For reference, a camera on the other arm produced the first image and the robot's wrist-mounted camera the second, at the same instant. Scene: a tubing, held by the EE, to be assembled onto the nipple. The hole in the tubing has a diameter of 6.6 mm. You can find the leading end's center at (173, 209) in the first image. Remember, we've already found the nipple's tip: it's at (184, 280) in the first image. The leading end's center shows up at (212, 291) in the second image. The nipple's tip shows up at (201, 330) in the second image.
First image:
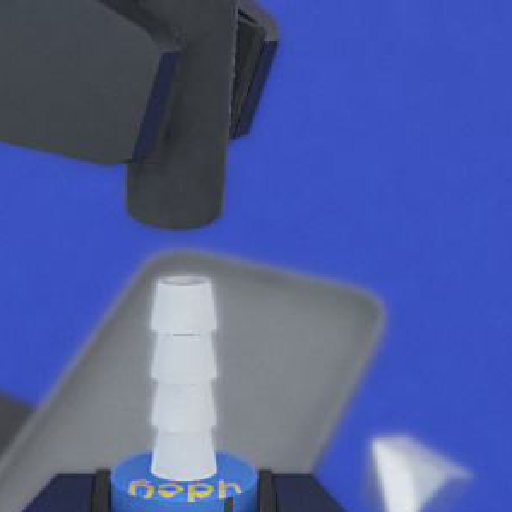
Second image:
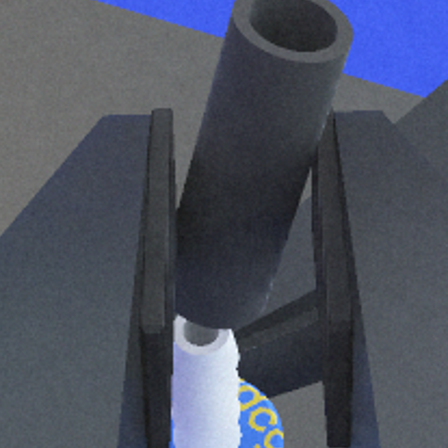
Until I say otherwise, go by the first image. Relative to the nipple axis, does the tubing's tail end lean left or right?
Right
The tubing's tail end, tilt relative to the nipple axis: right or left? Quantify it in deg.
2.7 deg right
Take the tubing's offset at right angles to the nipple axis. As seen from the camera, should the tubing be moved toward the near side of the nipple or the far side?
far
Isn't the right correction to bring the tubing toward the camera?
No
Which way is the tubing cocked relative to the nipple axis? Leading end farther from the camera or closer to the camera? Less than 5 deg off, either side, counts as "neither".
Farther
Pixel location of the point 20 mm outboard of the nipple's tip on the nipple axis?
(184, 48)
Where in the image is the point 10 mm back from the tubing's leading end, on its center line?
(179, 101)
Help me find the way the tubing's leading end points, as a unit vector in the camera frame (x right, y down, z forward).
[-0.05, 0.78, 0.62]
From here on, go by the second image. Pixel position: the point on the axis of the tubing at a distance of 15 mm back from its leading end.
(253, 153)
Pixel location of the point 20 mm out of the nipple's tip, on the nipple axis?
(193, 188)
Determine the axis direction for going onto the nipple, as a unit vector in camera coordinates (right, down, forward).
[-0.01, 0.58, 0.81]
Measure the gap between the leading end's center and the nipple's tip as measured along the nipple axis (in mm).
6
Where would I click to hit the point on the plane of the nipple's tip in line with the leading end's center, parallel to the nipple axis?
(214, 333)
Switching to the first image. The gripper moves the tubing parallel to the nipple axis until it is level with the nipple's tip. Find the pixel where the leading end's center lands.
(174, 281)
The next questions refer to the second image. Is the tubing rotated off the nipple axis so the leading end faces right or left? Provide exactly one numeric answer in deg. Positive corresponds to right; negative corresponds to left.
-13.9
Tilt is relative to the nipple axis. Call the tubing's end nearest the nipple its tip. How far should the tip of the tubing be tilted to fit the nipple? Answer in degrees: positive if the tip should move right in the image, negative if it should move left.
+13.9°
